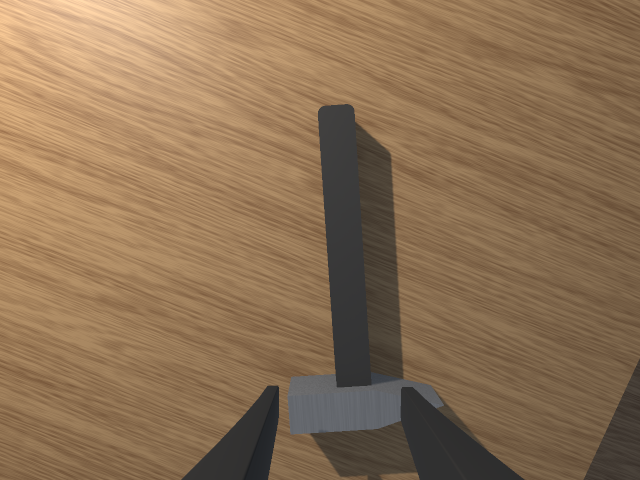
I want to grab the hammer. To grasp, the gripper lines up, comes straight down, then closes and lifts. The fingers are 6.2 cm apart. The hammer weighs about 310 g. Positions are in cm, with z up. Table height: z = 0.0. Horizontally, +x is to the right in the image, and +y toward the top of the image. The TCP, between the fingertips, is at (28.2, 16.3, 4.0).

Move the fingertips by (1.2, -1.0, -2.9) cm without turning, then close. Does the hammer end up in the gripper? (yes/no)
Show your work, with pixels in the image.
Open fingertips: (304, 390) and (408, 391)
Their height above the table: 1.1 cm
Way in: a finger hits the hammer at (296, 412).
Answer: no
